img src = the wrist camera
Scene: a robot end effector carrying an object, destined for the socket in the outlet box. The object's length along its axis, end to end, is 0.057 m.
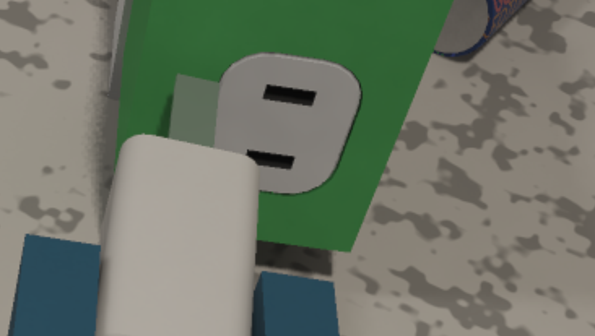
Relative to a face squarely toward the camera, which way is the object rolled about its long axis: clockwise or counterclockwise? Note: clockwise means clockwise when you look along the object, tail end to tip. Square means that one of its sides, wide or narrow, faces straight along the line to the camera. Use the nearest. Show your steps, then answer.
Across its tip, its midline runs from [166, 109] to [208, 118]
Square to the camera, that would run from [166, 111] to [208, 116]
So it's rolled about 8° clockwise
Answer: Clockwise

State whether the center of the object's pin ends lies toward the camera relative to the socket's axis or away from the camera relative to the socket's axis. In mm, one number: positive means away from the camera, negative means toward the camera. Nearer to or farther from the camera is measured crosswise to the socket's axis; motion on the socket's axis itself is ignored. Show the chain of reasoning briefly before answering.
Tip at [187, 114], socket at [279, 128]
Gap along the axis ≈ 2.5 mm
Pushed straight in, it lands at [187, 103]
Its miss has a component of 27.7 px toward the camera
Scale that way ≈ 5.24 px/mm
Offset = 27.7 / 5.24 = 5.3 mm
Answer: -5.3

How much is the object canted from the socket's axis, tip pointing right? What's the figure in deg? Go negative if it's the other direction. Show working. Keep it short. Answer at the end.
Tip at [187, 114]
30 mm back along its center line: [171, 259]
If it were straight, that would be at [183, 259]
The difference has a component of 12.6 px left
At about 7.52 px/mm, that's 12.6 / 7.52 = 1.7 mm
Its tail end leans asin(1.7 / 30) = 3° that way, so its tip points right
Answer: 3

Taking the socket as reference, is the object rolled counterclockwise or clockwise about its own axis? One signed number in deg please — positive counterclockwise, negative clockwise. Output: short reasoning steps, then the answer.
Across its tip, its midline runs from [166, 109] to [208, 118]
Matched to the socket, that would run from [166, 110] to [208, 118]
So it's rolled about 2° clockwise
Answer: -2
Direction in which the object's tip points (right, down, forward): [0.11, -0.77, 0.62]
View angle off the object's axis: 39 degrees
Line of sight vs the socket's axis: 40 degrees
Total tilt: 3 degrees
